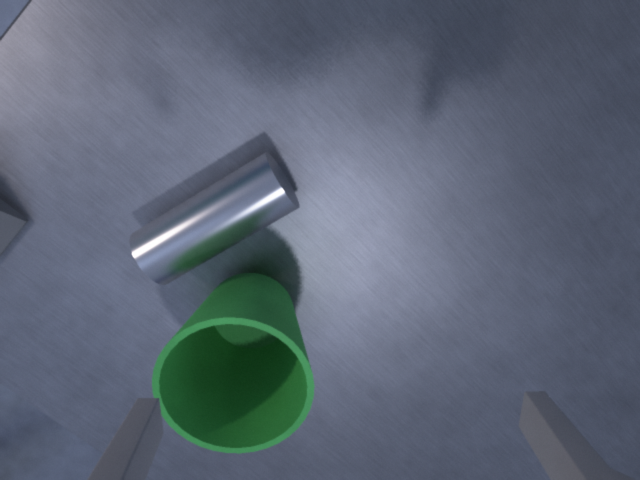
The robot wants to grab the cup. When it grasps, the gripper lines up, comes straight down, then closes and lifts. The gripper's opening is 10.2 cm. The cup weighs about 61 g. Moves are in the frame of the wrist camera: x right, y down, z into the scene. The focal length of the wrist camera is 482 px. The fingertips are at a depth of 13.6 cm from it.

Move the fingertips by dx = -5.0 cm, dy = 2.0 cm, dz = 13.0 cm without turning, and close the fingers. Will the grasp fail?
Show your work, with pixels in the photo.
Open fingertips: (148, 365) and (333, 362)
Their height above the table: 5.2 cm
Way in: clear.
The fingers overlap it by 2.8 cm from their tips.
Width at the pads: 7.8 cm
Once gripped, the pads press on it head-on.
Weight: about 61 g
Center of mass: (244, 342), 0.4 cm horizontally from the middle of where it's gripped
The pads can hold that.
Answer: No.

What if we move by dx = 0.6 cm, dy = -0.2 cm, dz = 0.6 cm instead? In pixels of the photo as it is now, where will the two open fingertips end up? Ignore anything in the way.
(190, 400) and (534, 394)

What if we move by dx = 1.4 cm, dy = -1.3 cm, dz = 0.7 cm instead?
(215, 362) and (557, 356)

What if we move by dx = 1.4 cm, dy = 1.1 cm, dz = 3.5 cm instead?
(235, 409) and (520, 404)

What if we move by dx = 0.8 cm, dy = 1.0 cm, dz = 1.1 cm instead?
(200, 434) and (531, 428)

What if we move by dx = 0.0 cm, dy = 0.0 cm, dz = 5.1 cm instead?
(204, 367) and (467, 363)

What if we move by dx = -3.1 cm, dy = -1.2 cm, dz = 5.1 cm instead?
(124, 336) and (387, 333)
